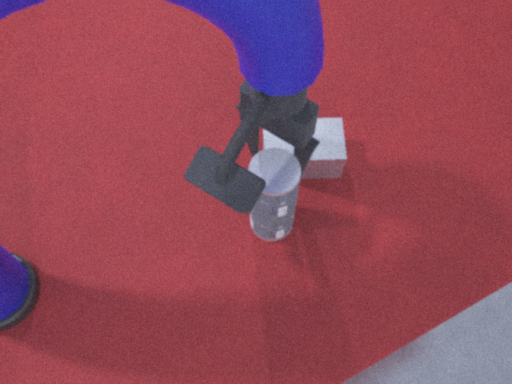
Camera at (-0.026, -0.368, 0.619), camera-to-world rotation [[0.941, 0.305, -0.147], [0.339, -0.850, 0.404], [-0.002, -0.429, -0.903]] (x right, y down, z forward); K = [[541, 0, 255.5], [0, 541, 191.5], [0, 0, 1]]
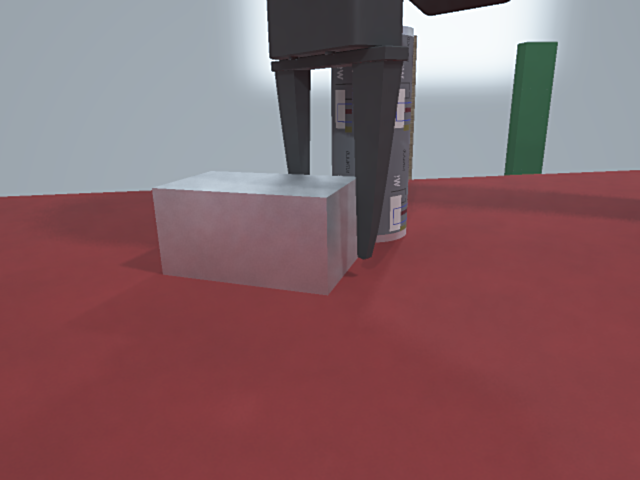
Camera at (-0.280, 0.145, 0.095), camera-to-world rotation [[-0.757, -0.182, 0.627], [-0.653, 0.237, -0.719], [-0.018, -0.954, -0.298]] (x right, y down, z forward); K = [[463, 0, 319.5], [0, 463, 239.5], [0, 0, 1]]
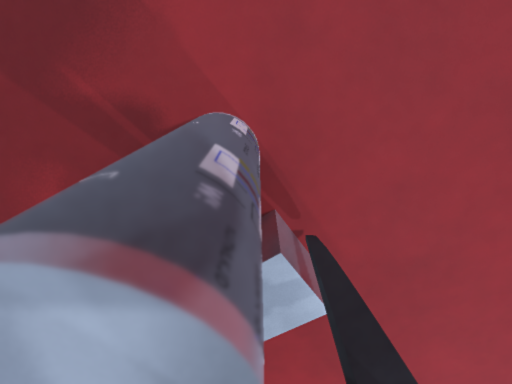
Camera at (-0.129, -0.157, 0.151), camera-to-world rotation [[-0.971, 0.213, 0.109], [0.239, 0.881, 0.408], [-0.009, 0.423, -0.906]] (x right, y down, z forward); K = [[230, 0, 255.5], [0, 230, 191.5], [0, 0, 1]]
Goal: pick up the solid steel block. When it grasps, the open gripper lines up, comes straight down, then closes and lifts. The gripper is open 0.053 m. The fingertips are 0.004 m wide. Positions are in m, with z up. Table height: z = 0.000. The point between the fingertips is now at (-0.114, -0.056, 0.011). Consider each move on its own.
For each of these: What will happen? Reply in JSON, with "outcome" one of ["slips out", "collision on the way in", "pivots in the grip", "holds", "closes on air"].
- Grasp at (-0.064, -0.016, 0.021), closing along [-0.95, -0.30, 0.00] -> {"outcome": "collision on the way in"}
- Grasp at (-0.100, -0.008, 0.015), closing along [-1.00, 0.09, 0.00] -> {"outcome": "collision on the way in"}
